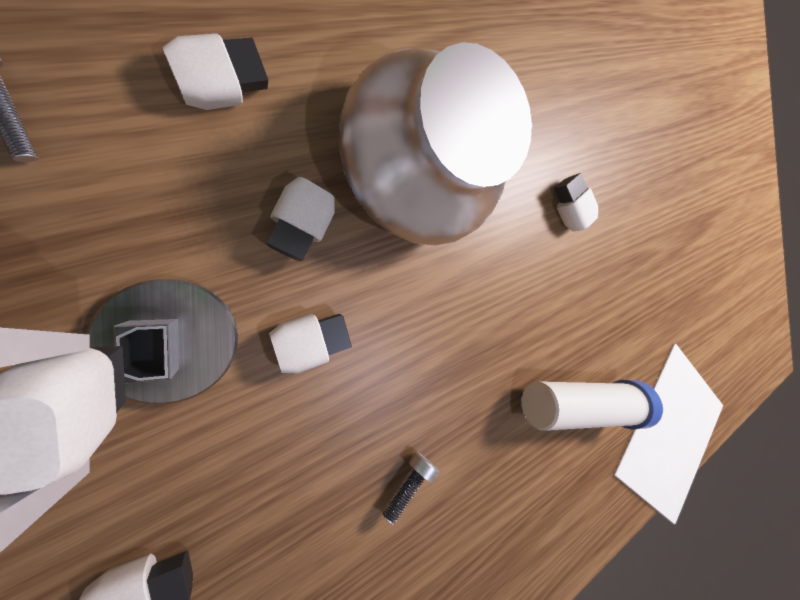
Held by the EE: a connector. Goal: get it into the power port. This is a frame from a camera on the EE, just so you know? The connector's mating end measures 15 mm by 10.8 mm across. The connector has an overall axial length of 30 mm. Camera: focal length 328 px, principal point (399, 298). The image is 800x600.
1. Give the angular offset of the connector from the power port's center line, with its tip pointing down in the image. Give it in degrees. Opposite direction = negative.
-7
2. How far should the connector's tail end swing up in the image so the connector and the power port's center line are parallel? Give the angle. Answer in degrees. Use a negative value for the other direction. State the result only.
+7
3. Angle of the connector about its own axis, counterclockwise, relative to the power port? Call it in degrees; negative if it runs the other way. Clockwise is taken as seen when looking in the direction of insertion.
-1
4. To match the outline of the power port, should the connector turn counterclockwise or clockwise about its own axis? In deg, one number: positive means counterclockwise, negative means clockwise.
+1
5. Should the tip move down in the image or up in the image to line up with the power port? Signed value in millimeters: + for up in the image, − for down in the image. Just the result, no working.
0.0
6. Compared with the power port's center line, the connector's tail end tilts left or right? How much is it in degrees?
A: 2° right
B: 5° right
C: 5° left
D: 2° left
D
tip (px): (97, 375)
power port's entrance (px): (142, 353)
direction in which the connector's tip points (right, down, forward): [-0.38, -0.17, 0.91]
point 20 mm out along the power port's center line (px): (120, 368)
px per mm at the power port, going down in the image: 3.1
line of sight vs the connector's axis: 28°
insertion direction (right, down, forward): [-0.41, -0.05, 0.91]
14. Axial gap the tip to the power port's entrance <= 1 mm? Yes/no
no
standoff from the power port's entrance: 25.3 mm
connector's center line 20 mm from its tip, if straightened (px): (54, 403)
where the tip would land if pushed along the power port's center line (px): (131, 354)
